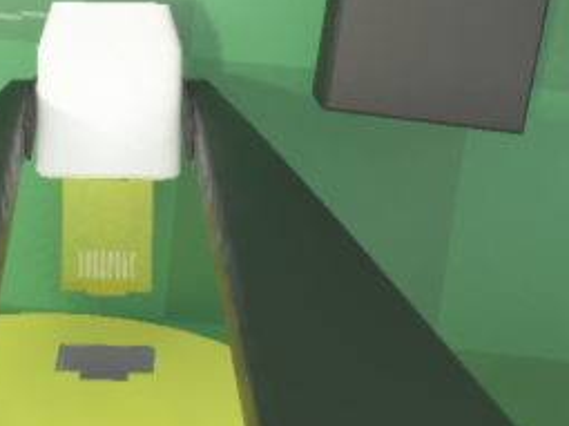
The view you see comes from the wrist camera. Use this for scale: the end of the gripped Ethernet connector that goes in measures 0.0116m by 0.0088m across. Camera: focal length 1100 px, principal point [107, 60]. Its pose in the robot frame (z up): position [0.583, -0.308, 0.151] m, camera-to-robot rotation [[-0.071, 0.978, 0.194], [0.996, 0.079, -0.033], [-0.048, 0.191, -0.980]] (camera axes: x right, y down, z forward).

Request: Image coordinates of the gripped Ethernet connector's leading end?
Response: [106, 286]
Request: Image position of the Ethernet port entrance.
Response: [105, 358]
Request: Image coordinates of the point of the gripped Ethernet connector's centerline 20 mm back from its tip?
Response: [108, 134]
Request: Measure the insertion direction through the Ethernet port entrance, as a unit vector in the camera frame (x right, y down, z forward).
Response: [-0.01, 0.98, 0.19]
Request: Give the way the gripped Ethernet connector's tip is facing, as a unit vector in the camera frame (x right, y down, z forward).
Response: [-0.02, 1.00, 0.02]
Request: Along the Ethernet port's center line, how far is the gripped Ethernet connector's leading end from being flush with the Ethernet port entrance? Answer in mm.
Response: 10.2 mm
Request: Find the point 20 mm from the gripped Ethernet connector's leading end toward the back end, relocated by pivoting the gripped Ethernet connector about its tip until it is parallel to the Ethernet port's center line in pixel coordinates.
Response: [107, 139]
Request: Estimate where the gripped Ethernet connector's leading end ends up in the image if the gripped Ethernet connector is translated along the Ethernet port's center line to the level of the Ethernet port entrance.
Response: [105, 358]
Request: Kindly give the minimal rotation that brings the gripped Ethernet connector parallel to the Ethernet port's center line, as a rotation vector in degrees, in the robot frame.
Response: [-1, 10, 0]
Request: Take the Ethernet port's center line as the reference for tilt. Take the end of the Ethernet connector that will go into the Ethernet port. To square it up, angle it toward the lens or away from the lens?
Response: Away from the lens
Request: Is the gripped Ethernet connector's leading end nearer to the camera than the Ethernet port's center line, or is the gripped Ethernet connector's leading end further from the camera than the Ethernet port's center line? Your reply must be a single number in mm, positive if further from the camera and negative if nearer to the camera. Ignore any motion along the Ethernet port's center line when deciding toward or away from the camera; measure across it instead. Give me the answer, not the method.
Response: 0.0
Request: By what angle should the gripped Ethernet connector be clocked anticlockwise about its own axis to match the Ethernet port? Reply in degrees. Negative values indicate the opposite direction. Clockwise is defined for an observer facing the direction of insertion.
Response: -3
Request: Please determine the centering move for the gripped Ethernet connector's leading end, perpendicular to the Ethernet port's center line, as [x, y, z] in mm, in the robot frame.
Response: [0.0, 0.0, 0.1]
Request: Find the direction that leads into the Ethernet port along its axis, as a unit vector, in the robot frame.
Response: [1.00, 0.07, 0.00]
